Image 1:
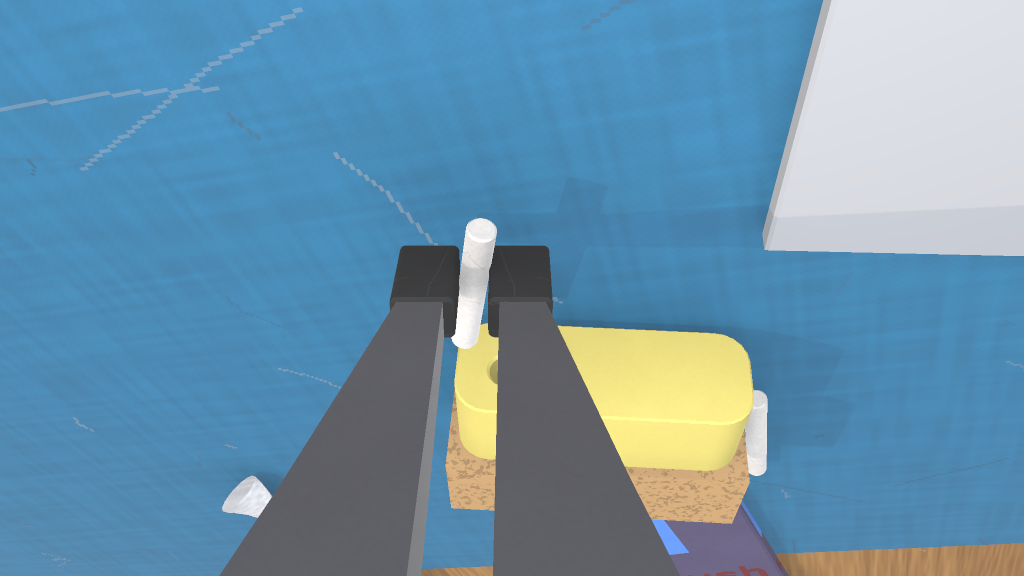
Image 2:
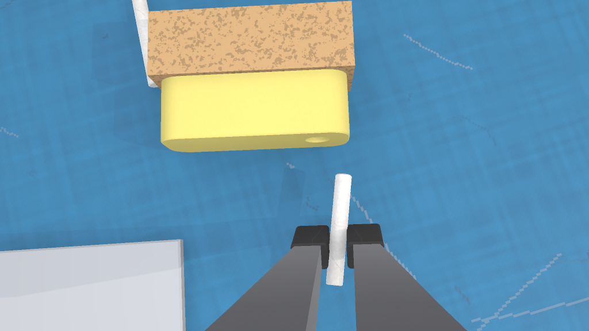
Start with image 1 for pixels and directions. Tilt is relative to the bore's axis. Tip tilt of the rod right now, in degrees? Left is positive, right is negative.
+7°
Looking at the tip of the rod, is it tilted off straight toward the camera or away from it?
Away
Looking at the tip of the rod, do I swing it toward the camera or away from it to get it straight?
Toward
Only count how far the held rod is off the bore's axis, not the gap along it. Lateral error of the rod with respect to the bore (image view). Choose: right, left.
Left
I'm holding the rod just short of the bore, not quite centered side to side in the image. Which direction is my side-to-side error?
Leftward.
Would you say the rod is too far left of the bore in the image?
Yes
